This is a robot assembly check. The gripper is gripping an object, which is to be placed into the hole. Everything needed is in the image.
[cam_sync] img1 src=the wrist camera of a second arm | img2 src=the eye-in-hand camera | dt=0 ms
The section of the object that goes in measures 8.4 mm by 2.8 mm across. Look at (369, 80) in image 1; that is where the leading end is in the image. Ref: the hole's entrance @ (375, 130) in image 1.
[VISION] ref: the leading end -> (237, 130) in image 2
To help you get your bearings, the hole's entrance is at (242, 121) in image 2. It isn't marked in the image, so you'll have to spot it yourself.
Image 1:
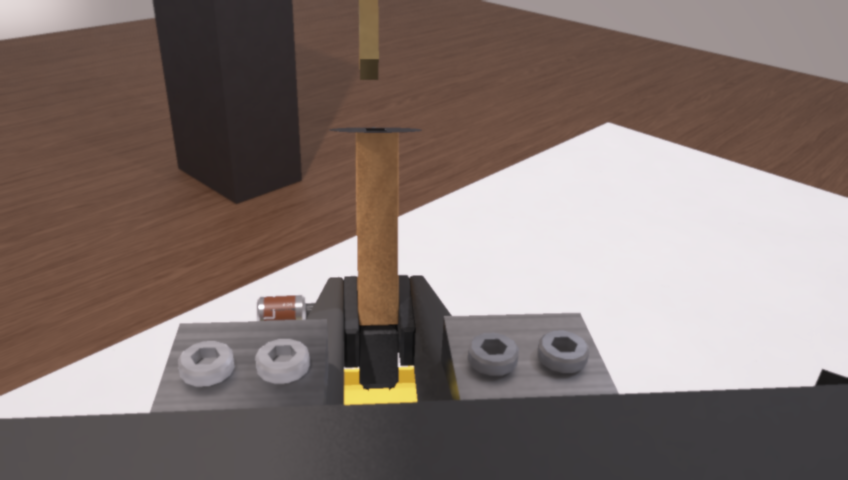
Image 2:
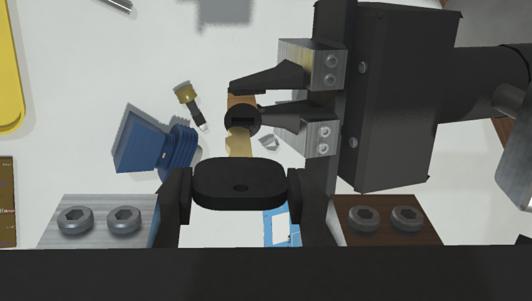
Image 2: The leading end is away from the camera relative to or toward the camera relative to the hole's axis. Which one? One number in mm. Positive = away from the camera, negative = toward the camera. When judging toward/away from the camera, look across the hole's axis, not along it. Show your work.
Image 2: leading end at (237, 130), hole at (242, 121)
Image 1: leading end at (369, 80), hole at (375, 130)
Let g be the gap along the axis, d the offset away from image 2's camera, and s the offset to the right in image 2
s ≈ -2.4 mm
In image 2 it looks 3.0 mm out along the axis: 0.32 g + 0.95 d + 0.02 s = 3.0
In image 1 it looks 7.7 mm out along the axis: 1.0 g - 0.01 d - 0.06 s = 7.7
Solving: g = 7.6 mm, d = 0.7 mm
Answer: +0.7
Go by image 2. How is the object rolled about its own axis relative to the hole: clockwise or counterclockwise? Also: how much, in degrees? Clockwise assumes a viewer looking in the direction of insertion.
0 degrees
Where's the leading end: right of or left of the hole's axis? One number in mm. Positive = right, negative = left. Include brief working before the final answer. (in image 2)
Leading end at (237, 130), hole at (242, 121)
Gap along the axis ≈ 7.6 mm
Pushed straight in, it lands at (236, 123)
Its miss has a component of 6.4 px left
Scale that way ≈ 2.65 px/mm
Offset = 6.4 / 2.65 = 2.4 mm
Answer: -2.4
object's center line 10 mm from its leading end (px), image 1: (368, 12)
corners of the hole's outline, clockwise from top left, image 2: (231, 117), (254, 117), (254, 125), (231, 124)
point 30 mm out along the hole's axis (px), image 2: (245, 151)
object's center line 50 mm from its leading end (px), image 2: (240, 196)
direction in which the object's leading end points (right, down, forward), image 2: [-0.08, -0.38, 0.92]
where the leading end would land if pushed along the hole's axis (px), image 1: (369, 129)
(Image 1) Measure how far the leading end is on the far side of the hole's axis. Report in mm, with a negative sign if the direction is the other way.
+2.3
